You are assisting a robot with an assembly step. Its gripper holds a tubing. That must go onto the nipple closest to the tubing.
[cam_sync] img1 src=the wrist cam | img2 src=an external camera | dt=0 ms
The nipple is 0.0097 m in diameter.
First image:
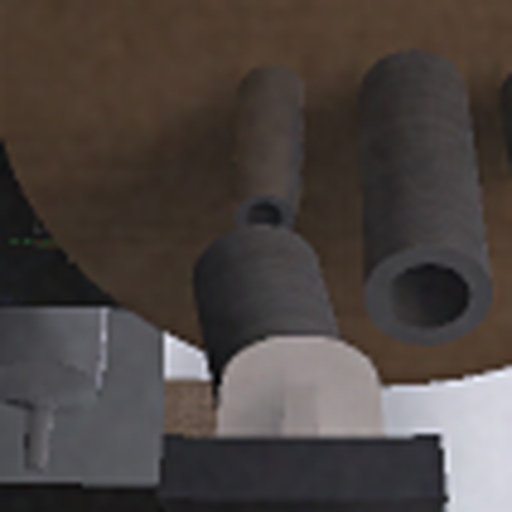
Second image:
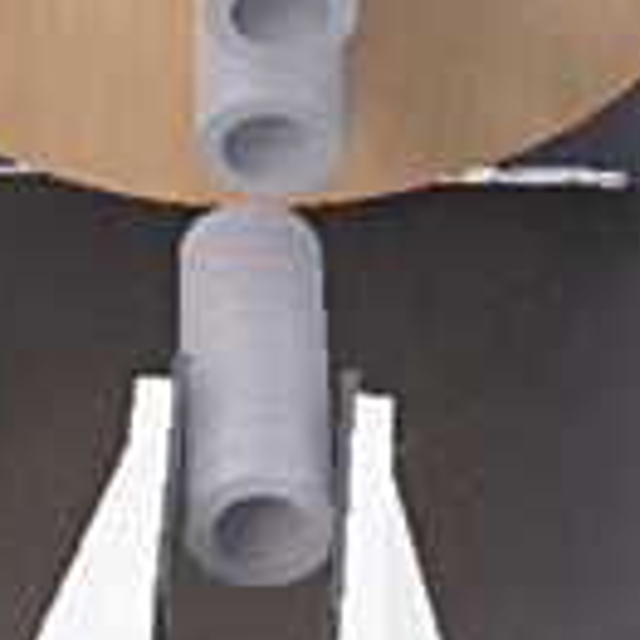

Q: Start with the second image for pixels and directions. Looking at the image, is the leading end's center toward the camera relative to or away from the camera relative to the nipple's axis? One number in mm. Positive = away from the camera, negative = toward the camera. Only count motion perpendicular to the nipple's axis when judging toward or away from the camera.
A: 0.7
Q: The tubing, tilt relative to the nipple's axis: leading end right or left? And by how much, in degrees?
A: Left, 1.3°
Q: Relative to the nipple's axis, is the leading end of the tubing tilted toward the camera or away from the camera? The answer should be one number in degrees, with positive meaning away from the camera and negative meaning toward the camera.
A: 11.1
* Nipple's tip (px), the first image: [264, 218]
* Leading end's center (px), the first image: [254, 274]
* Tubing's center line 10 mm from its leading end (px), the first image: [268, 329]
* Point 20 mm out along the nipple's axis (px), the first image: [259, 322]
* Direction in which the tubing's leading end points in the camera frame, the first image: [-0.18, -0.65, 0.74]
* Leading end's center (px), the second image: [250, 256]
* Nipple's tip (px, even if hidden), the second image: [257, 166]
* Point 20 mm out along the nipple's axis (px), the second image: [258, 306]
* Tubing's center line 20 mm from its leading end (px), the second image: [254, 375]
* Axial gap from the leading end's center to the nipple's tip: 12.4 mm
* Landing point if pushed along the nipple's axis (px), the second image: [249, 170]
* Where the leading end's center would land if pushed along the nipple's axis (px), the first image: [258, 212]
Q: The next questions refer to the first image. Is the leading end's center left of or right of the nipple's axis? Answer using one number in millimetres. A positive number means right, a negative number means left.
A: -0.8
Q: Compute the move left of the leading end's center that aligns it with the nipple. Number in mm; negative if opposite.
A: -0.8
